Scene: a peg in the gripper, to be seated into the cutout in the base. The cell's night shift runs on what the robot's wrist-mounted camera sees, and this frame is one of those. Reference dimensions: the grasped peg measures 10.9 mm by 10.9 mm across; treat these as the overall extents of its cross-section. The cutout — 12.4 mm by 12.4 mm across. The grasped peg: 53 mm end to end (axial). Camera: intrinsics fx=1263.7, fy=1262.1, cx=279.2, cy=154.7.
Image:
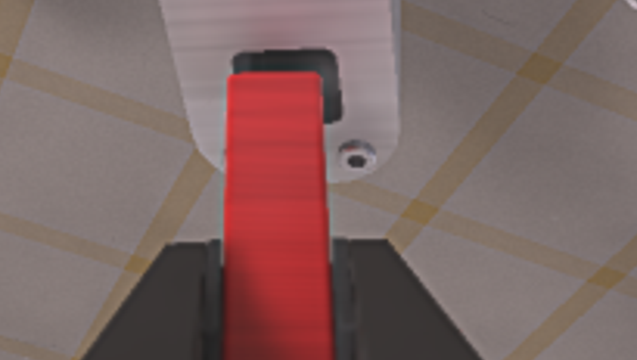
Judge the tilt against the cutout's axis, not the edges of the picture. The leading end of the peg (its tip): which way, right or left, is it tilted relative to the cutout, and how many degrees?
Left, 5°
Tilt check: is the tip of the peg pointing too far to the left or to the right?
left
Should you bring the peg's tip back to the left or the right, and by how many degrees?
The right, 5°
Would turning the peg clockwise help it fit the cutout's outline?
No.
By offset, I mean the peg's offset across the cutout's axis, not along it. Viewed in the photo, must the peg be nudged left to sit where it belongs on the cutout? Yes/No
No
